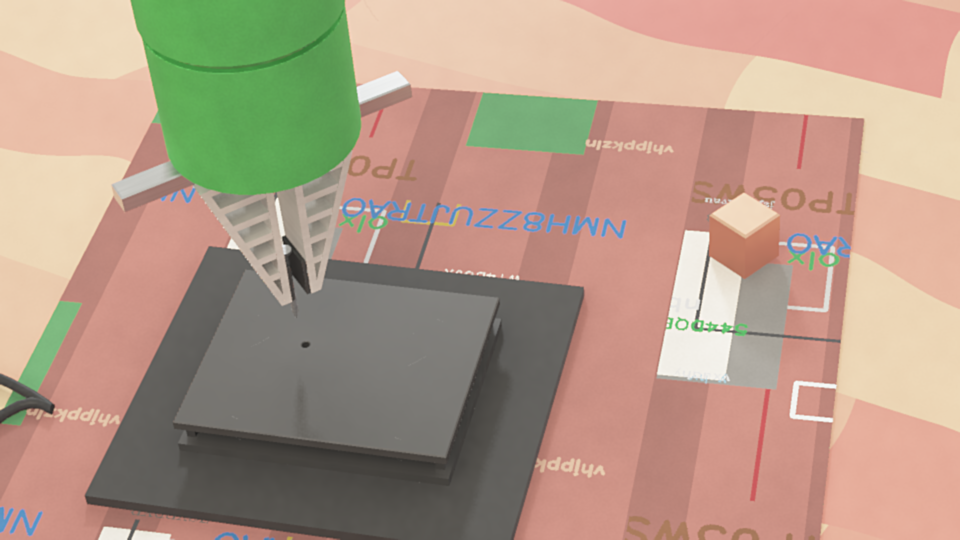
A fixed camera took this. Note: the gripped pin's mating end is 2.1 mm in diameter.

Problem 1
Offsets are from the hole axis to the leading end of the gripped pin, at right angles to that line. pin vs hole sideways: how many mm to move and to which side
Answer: 1 mm, right
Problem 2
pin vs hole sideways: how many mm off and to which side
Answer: 1 mm, left
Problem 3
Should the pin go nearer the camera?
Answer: Yes
